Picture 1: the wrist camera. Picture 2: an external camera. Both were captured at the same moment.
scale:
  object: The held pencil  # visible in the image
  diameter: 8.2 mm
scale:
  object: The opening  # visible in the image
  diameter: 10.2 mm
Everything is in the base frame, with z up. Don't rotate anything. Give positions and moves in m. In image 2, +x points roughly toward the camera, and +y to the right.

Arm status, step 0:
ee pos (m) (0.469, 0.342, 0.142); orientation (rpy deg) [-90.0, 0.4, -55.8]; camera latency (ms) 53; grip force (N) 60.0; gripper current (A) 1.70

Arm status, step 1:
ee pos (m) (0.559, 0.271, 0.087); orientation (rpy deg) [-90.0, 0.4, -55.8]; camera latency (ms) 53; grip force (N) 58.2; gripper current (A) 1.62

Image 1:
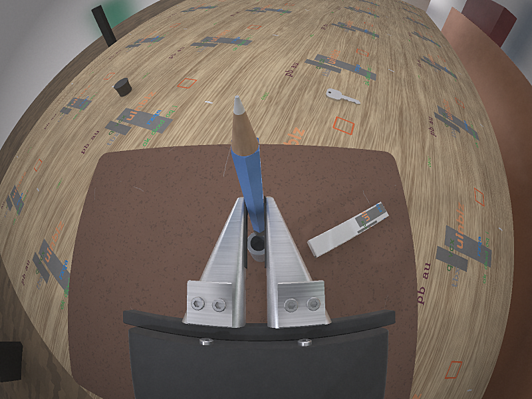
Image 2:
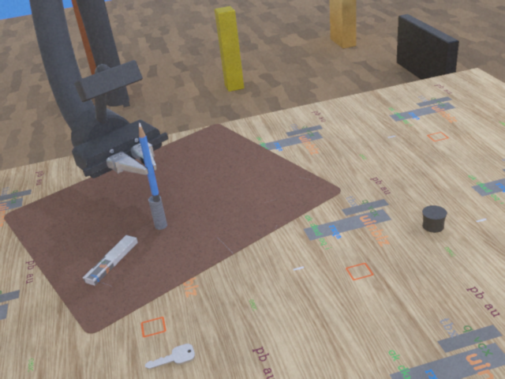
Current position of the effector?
(0.559, 0.271, 0.087)

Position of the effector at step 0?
(0.469, 0.342, 0.142)
